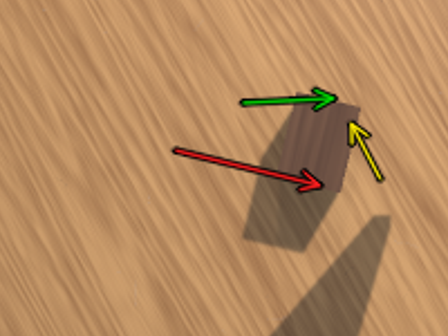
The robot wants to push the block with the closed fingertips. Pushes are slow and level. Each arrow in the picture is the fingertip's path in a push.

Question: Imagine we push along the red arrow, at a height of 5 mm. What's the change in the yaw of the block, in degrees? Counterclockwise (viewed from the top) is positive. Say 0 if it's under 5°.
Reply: 52
